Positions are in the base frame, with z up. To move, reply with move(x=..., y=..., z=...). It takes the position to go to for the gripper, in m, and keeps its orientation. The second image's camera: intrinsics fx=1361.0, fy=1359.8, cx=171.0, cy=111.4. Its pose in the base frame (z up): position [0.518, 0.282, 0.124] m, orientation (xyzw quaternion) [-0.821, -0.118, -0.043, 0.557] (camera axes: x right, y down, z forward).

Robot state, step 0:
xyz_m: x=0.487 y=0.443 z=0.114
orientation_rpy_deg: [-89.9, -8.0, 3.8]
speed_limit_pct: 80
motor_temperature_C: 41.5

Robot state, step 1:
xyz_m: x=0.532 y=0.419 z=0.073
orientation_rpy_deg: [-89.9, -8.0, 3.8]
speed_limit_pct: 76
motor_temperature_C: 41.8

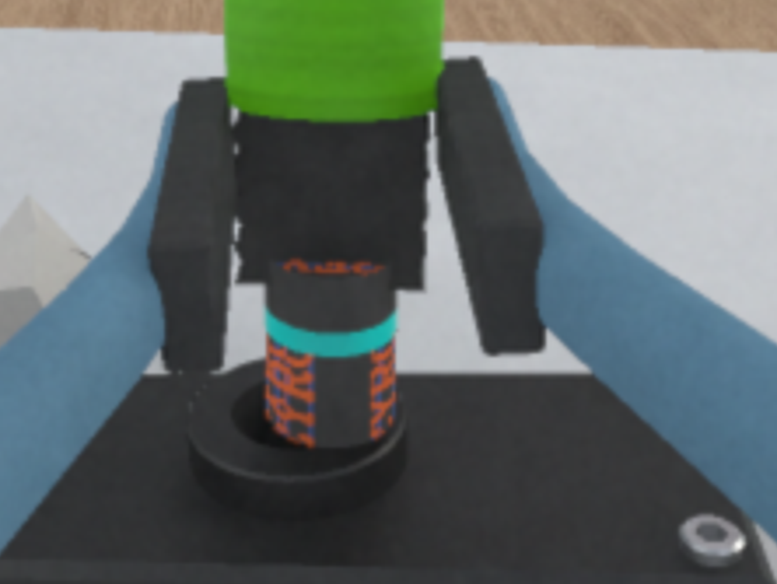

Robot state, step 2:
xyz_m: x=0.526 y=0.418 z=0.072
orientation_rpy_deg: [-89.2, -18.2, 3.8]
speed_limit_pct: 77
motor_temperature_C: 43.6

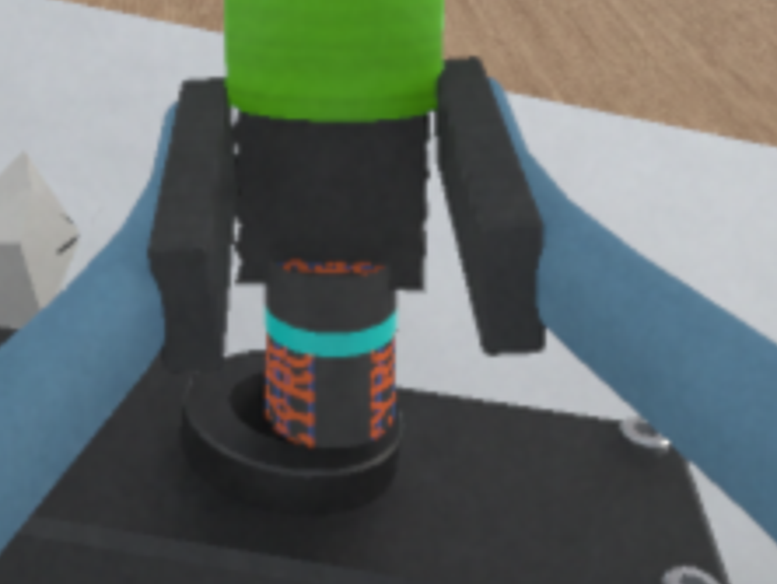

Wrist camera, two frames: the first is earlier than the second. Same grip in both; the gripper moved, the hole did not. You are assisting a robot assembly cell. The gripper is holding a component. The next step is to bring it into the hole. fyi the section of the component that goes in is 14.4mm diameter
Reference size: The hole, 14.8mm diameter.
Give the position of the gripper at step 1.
x=0.532 y=0.419 z=0.073
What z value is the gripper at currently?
0.072
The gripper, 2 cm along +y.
move(x=0.526, y=0.438, z=0.072)
